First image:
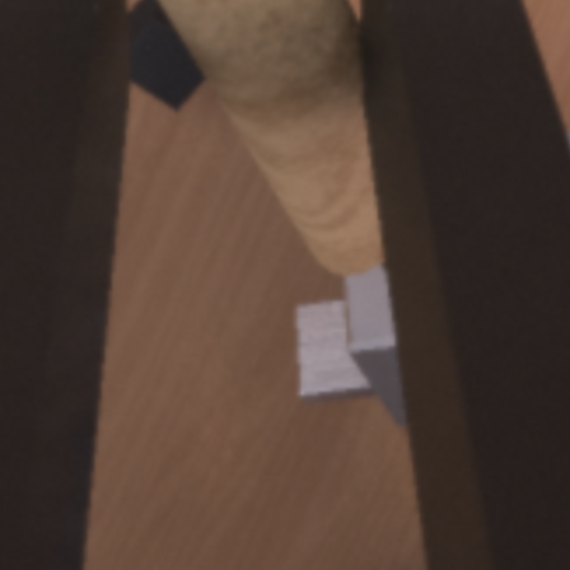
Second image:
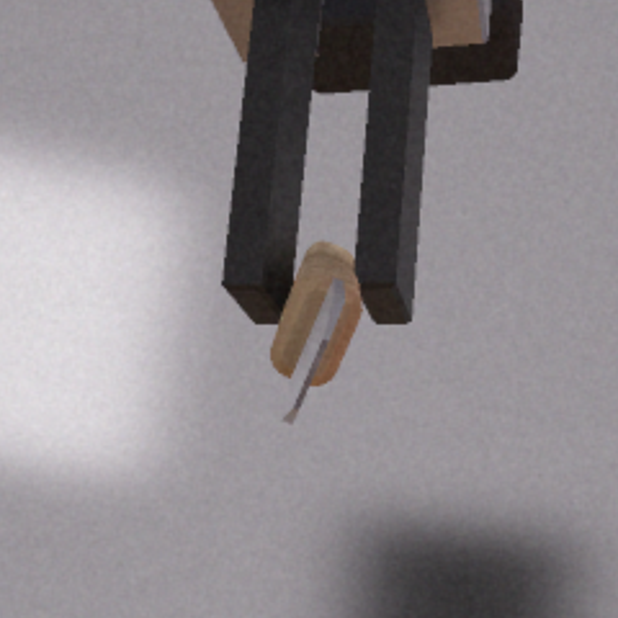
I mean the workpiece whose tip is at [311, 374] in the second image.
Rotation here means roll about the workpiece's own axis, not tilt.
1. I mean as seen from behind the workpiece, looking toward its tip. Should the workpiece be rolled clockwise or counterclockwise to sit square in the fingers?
Clockwise
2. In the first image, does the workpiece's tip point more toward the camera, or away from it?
Away
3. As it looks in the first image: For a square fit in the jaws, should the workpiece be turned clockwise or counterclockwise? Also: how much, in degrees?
Clockwise, 25°
